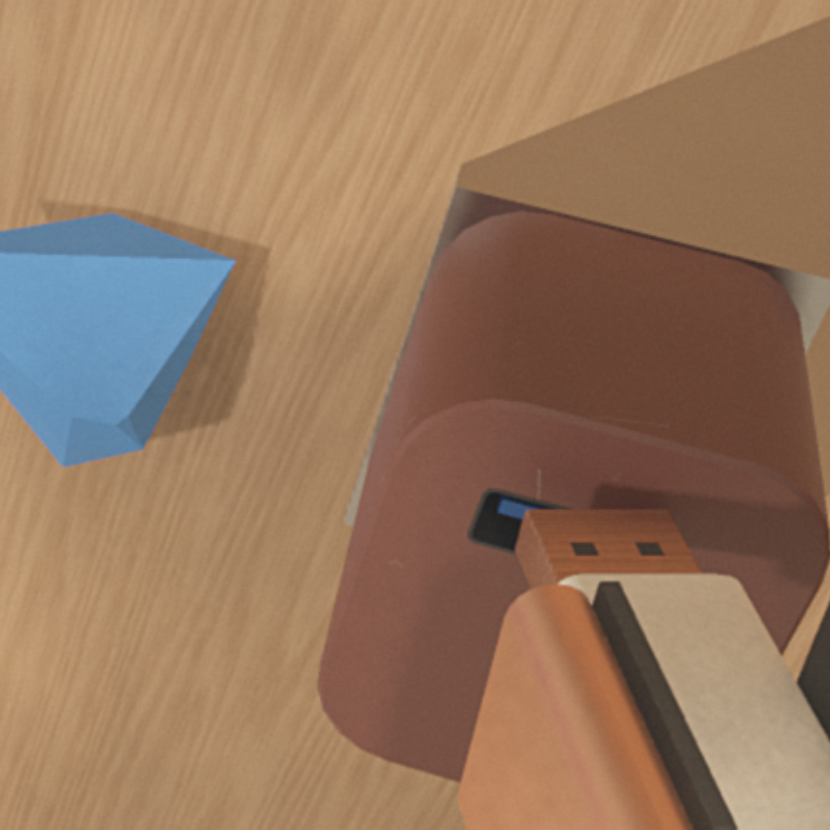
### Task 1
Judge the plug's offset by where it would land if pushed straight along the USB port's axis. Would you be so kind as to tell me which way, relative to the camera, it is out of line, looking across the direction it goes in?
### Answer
Toward the camera
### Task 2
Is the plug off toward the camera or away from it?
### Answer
toward
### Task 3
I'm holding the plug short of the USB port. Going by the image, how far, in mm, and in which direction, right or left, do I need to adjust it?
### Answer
3.1 mm, left
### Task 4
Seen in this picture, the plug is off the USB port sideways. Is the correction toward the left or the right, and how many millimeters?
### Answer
Toward the left, 3.1 mm
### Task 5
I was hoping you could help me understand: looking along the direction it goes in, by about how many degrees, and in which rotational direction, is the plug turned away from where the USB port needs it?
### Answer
7° counterclockwise
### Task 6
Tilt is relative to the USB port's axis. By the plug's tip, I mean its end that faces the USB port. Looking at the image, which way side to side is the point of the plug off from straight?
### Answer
Left
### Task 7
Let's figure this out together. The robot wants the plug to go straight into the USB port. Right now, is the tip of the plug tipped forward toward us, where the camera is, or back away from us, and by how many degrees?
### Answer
Forward toward us, 5 degrees.
